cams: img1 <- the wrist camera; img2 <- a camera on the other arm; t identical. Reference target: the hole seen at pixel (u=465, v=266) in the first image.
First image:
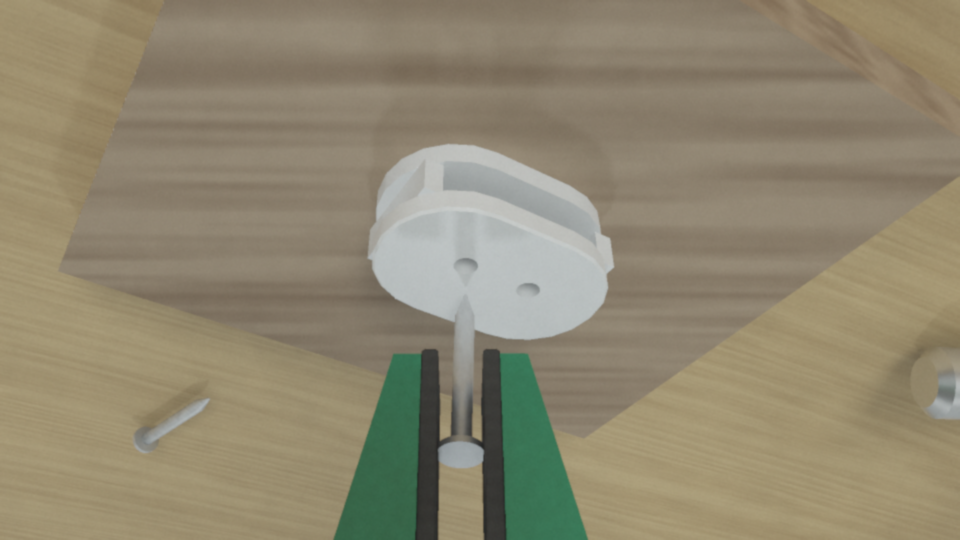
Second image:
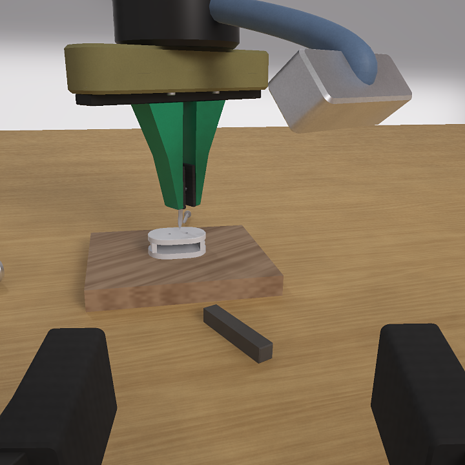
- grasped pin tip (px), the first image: (465, 294)
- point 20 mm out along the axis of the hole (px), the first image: (465, 379)
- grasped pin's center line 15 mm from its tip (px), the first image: (463, 372)
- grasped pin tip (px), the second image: (179, 229)
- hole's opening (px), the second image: (185, 233)
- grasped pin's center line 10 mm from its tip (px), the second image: (180, 215)
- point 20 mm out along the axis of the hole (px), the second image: (184, 203)
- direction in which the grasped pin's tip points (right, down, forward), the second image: [-0.08, 0.94, 0.34]
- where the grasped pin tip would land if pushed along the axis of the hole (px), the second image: (179, 230)
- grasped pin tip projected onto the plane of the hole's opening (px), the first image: (465, 289)
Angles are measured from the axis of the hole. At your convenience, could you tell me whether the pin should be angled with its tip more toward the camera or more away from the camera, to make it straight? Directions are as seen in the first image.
Toward
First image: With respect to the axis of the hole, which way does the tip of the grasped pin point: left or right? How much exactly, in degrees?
1° right
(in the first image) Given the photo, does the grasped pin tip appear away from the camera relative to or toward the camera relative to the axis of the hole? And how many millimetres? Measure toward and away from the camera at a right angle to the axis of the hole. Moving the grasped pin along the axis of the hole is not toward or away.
5.7 mm away
